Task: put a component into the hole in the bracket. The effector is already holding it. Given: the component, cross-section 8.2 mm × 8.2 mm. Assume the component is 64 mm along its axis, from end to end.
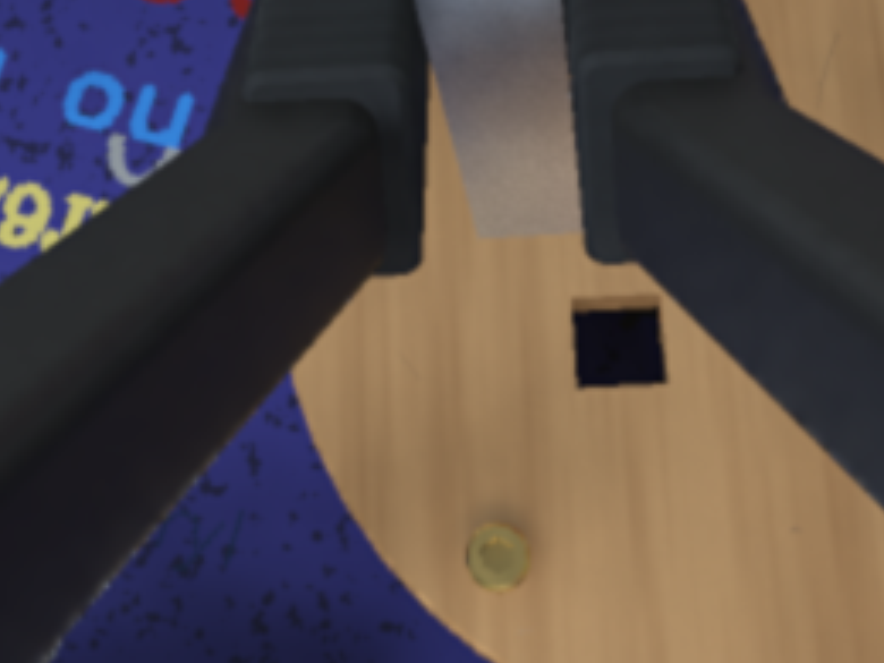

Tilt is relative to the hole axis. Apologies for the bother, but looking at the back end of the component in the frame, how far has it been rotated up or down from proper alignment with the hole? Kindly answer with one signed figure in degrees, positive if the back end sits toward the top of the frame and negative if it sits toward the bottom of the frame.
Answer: -2°
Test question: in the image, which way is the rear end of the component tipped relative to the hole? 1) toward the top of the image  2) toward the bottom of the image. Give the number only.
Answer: 2
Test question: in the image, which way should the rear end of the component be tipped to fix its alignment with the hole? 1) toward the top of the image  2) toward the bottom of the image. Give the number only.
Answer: 1
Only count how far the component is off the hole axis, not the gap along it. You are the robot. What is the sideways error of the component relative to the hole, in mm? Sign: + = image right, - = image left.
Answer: -7.9 mm
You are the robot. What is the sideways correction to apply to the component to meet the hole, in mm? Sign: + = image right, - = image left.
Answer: +7.9 mm
